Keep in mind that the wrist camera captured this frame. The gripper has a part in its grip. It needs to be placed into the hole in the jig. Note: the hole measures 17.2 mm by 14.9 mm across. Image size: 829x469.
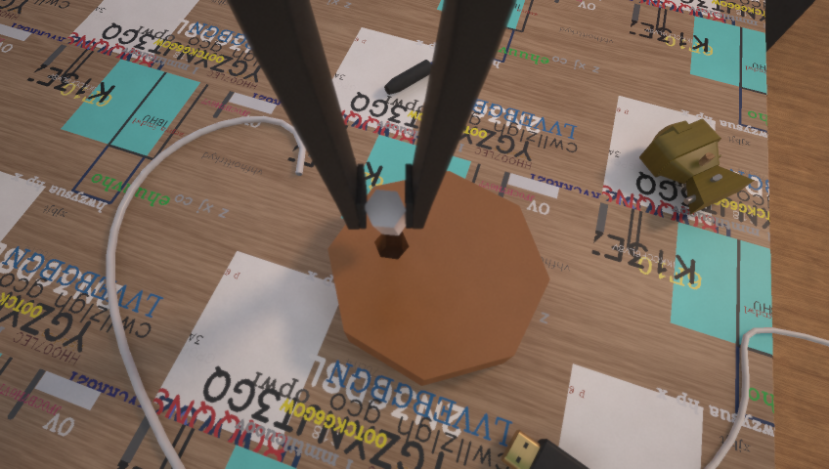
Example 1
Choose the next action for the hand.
Tilt the part's tail end 3° right and 21° away from the camera, pivoting on its lower end. Roll it 3° clockwise, as seen from its tail end. Shift the part 3.1 mm toward the camera. Then push it straight in.

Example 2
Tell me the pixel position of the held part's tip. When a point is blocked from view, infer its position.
(391, 220)

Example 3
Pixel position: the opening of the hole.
(391, 244)

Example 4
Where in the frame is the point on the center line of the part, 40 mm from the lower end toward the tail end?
(385, 209)

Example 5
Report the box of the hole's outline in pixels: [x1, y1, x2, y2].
[374, 229, 408, 259]

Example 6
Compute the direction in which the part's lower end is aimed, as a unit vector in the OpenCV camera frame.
[0.01, 0.06, 1.00]

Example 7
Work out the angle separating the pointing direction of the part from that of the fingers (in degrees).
22°

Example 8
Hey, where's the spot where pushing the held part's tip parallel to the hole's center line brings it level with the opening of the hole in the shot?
(392, 238)

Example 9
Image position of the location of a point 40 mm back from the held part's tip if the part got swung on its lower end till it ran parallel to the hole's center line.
(390, 170)
